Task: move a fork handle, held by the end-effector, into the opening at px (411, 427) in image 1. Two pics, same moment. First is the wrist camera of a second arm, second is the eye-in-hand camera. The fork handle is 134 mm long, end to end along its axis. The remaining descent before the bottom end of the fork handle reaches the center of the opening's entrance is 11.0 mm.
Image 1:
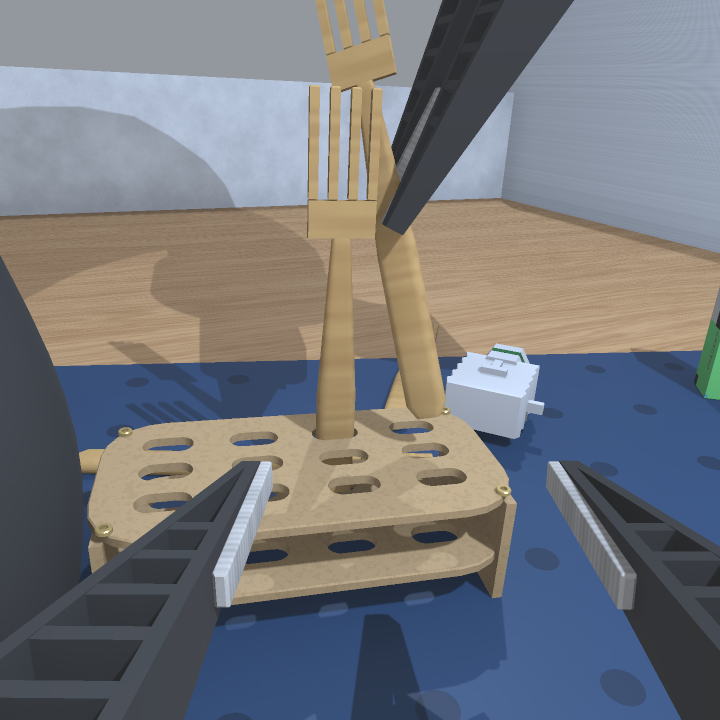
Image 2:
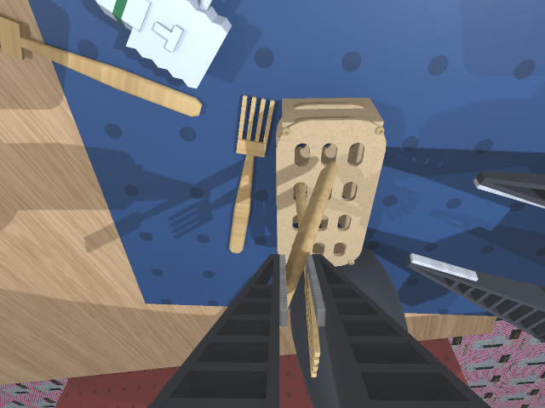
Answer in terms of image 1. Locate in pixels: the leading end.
(428, 416)

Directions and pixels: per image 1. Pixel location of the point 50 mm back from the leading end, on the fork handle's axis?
(396, 246)

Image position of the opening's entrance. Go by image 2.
(302, 155)

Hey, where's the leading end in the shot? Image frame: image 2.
(330, 165)

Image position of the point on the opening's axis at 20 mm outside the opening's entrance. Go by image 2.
(304, 176)

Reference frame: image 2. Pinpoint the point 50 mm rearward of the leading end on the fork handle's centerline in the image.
(302, 244)

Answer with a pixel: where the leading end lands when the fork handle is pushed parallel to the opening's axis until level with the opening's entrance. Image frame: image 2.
(328, 154)

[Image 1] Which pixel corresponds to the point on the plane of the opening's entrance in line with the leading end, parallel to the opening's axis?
(425, 449)

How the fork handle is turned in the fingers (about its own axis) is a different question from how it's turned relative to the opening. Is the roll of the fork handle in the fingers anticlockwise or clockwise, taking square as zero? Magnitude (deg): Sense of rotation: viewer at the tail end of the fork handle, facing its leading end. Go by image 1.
Clockwise, 30°

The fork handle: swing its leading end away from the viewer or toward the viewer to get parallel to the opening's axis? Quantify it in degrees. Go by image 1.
Away, 15°

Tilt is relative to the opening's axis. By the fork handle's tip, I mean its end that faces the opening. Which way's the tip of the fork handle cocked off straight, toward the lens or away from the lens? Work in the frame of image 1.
Toward

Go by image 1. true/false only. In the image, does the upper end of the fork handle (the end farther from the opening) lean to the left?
true

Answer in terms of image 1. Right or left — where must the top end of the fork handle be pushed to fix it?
It must be pushed to the right.

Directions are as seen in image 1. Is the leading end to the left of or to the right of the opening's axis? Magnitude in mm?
Right, 4.9 mm

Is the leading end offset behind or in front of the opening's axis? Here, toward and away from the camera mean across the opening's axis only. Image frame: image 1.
In front

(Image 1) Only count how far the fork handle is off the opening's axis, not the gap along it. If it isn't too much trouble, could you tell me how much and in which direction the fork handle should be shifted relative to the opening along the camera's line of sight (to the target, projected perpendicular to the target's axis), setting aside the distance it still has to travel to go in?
13.0 mm away from the camera

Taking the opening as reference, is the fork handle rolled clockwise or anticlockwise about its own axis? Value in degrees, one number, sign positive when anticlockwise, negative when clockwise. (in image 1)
-31

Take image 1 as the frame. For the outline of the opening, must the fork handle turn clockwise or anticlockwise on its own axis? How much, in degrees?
Anticlockwise, 31°

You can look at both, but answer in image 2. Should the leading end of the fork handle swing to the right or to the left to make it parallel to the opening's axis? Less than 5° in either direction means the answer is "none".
Left

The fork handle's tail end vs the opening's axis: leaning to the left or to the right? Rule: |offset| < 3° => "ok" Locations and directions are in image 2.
Left
